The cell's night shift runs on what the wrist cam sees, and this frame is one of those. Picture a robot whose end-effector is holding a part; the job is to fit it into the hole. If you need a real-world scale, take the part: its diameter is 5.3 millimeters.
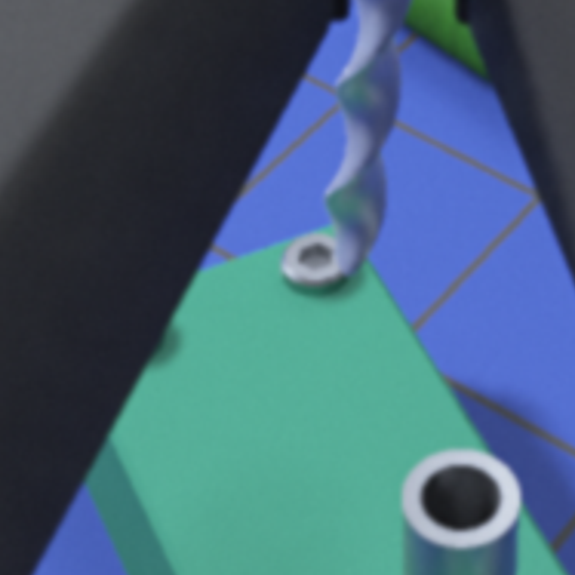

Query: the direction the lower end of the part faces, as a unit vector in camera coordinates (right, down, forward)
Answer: [-0.11, 0.76, 0.64]
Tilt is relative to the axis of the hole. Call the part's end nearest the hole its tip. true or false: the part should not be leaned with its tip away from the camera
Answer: true
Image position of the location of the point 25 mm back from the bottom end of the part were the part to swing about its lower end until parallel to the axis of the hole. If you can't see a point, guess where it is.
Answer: [343, 26]
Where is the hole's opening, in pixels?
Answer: [460, 497]
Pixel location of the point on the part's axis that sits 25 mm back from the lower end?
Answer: [373, 47]
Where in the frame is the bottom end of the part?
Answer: [349, 250]
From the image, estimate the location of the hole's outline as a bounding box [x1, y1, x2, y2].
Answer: [419, 463, 502, 531]
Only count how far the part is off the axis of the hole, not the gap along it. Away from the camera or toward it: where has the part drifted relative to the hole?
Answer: Away from it
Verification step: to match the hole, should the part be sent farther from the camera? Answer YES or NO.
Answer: NO
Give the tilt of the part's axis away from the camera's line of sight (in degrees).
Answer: 38°
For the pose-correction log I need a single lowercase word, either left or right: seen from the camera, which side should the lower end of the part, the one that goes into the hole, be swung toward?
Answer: right
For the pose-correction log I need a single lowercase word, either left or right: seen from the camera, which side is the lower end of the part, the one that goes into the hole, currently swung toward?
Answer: left
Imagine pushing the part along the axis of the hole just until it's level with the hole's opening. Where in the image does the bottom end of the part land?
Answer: [349, 268]
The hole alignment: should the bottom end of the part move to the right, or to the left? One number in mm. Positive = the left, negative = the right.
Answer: -8.8
